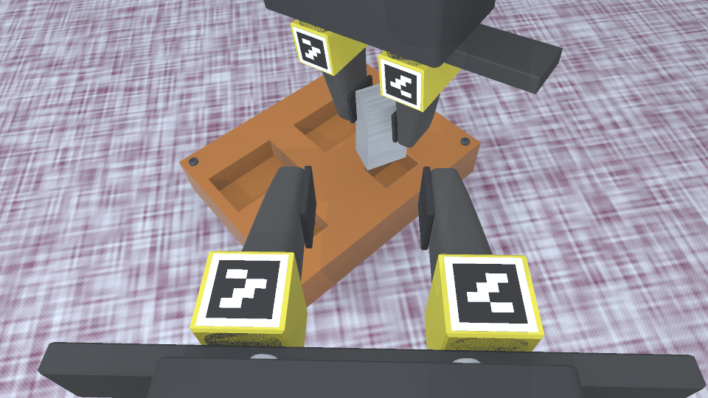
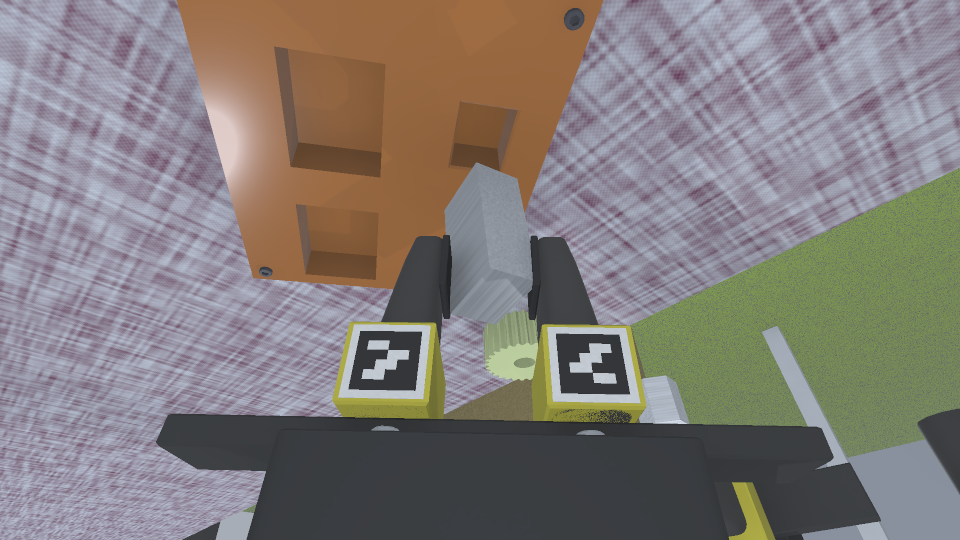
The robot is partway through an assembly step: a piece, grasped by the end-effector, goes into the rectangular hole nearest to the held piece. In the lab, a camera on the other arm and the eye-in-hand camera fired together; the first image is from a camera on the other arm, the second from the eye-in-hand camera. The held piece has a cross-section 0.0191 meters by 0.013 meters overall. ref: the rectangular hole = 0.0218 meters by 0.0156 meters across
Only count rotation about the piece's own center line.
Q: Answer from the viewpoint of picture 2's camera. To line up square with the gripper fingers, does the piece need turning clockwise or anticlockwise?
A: Anticlockwise
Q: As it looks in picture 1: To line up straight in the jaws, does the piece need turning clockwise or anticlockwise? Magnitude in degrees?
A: Anticlockwise, 30 deg
